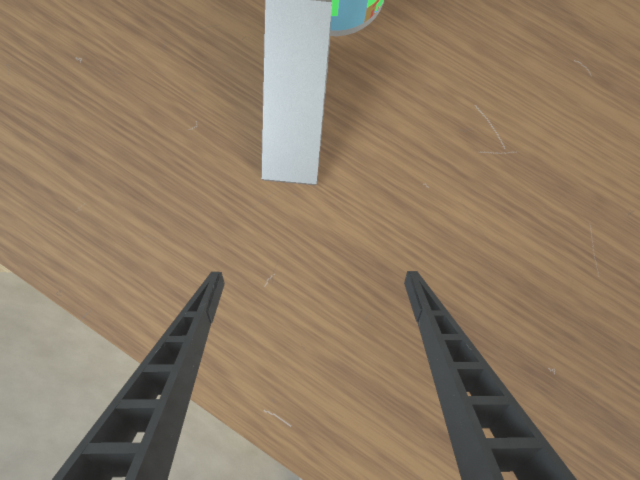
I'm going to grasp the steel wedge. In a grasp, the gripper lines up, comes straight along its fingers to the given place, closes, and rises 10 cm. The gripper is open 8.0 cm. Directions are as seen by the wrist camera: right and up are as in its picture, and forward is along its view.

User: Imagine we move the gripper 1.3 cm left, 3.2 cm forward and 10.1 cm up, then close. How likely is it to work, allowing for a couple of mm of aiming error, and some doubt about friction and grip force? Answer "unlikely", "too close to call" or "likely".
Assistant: unlikely
